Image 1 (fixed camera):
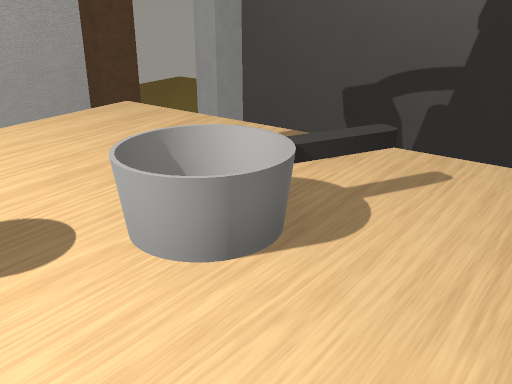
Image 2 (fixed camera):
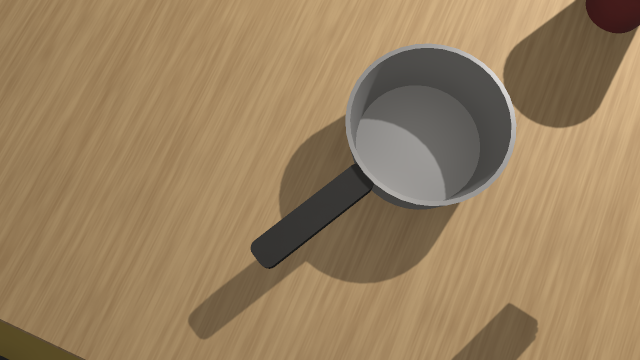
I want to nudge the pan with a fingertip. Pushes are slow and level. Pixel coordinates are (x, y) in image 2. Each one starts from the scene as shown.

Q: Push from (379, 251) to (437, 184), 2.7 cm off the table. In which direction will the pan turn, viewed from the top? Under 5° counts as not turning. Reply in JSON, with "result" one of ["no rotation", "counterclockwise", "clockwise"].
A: {"result": "counterclockwise"}

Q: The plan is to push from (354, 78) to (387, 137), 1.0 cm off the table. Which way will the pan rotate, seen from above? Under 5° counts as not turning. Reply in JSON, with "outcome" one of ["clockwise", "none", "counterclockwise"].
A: {"outcome": "counterclockwise"}

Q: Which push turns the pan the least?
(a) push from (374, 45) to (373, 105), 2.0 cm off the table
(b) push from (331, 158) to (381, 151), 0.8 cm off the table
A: (b)
